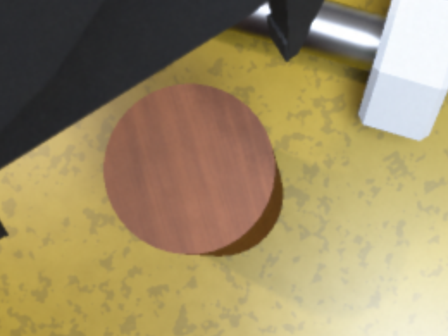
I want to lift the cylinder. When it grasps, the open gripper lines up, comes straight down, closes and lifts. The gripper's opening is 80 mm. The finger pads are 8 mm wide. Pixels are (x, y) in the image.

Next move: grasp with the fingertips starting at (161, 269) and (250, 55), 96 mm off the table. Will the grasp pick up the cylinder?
Yes
